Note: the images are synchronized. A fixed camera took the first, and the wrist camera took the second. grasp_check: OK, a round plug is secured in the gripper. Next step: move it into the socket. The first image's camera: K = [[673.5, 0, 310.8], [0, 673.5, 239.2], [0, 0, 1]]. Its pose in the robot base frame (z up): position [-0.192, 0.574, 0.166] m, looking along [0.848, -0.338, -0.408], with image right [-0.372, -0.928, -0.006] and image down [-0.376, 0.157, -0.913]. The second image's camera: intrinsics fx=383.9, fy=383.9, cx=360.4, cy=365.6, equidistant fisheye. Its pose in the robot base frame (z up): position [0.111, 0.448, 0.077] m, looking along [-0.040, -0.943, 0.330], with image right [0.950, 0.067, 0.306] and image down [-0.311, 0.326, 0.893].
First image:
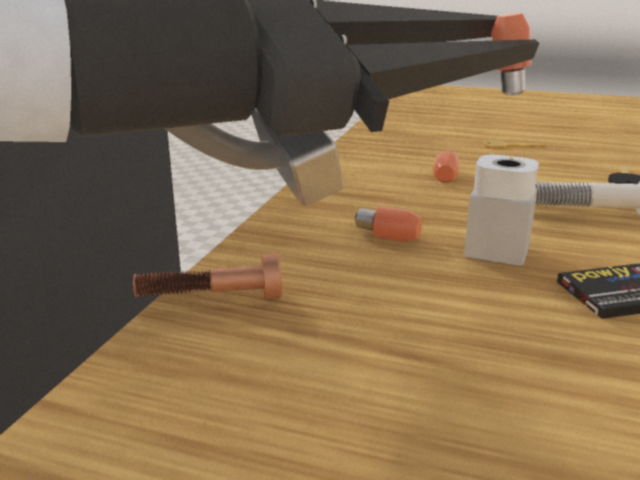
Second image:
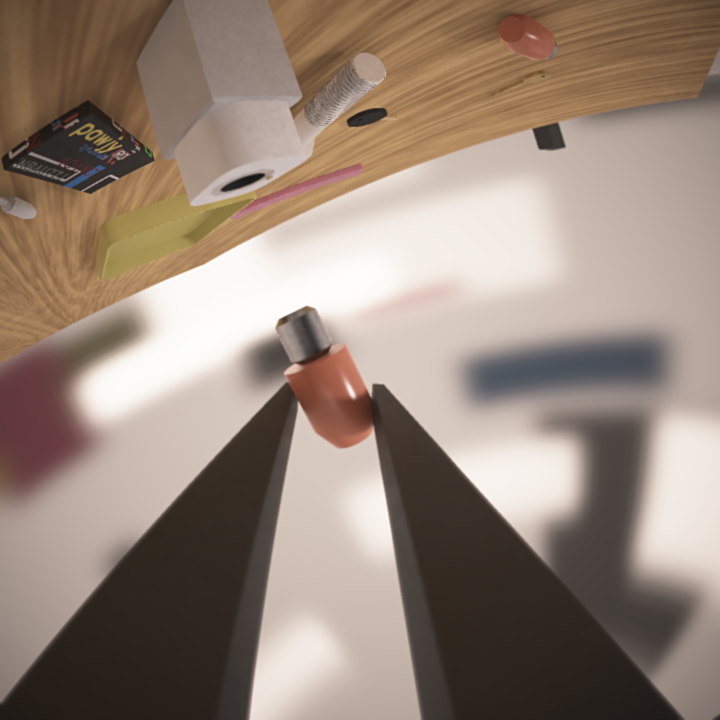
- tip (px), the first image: x=513, y=93
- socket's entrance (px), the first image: x=508, y=163
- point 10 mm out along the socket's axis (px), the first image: x=510, y=145
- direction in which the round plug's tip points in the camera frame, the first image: [0.15, 0.92, 0.35]
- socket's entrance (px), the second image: x=242, y=182
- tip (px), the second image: x=292, y=311
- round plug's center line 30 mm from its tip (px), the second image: x=339, y=408
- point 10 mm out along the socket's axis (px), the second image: x=254, y=216
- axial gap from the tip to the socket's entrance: 37.6 mm
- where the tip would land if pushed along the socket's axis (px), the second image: x=245, y=180
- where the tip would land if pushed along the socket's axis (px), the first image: x=505, y=163
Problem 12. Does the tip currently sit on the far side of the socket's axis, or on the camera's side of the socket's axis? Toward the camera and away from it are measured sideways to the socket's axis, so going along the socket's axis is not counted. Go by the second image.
camera's side
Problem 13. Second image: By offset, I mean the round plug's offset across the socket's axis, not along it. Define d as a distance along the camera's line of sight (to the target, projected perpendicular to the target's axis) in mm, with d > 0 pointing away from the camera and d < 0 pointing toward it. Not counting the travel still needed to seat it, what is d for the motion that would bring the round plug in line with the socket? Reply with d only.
1.4
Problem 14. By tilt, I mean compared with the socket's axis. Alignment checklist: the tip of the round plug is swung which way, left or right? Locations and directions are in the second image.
left
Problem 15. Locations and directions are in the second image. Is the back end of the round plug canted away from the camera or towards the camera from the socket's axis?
towards
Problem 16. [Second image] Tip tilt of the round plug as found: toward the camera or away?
As found, the tip is tilted 7° away from the camera.
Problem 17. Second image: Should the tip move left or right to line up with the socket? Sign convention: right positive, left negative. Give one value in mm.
-0.9
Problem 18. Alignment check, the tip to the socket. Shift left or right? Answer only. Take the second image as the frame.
left
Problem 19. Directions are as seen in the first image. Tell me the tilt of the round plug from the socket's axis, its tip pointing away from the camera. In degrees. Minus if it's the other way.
-1
